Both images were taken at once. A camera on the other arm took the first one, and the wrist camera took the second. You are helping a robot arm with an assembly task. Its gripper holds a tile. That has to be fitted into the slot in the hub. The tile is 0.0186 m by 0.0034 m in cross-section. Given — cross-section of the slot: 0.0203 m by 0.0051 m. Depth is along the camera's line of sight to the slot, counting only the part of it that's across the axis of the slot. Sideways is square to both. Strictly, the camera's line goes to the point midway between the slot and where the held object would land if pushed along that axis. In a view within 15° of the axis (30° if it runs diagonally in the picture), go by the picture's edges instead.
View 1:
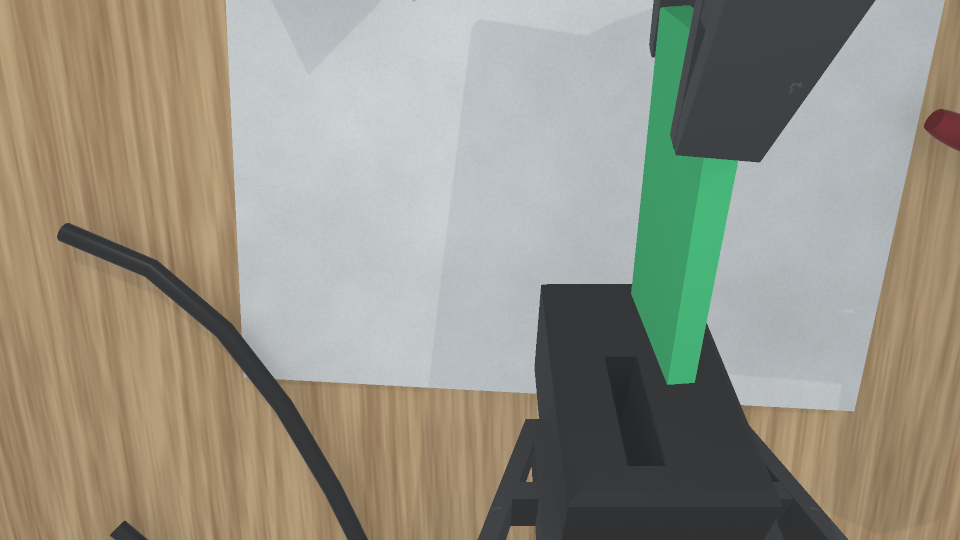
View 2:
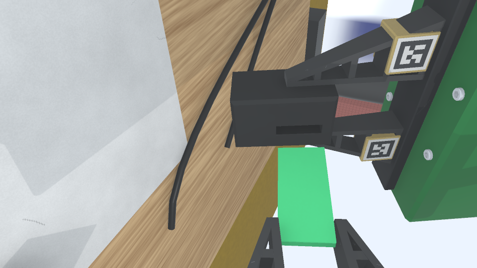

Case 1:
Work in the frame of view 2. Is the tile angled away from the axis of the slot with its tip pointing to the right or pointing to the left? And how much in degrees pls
4 deg right
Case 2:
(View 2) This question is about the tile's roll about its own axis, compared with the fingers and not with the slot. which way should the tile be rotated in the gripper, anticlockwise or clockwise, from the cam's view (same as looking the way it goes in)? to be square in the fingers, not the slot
clockwise
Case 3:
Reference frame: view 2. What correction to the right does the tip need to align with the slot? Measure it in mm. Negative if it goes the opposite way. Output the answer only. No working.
0.5
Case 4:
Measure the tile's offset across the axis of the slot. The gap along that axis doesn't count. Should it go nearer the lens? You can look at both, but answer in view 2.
No
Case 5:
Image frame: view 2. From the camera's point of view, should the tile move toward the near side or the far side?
Toward the far side.
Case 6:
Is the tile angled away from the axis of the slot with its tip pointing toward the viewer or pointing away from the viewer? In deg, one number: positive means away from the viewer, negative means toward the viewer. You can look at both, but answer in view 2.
-3
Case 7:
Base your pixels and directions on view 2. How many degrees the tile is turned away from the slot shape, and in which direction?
2° counterclockwise
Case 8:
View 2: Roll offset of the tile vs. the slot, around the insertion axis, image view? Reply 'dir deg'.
ccw 2
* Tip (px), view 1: (659, 335)
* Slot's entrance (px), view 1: (632, 405)
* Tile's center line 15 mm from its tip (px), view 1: (673, 242)
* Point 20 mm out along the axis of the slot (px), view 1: (656, 306)
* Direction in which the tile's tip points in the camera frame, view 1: [0.06, 0.82, 0.58]
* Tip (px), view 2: (300, 149)
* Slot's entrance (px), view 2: (298, 130)
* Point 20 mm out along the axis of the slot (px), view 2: (304, 163)
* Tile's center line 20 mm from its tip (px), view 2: (303, 191)
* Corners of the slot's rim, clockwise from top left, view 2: (276, 126), (322, 124), (321, 133), (276, 134)
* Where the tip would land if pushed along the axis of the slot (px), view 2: (297, 127)
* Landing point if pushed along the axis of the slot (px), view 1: (642, 401)
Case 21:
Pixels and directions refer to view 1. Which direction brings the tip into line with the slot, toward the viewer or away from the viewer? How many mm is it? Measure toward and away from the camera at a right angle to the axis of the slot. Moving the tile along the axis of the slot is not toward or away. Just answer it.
1.3 mm toward
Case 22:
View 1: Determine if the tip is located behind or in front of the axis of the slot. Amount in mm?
1.3 mm behind
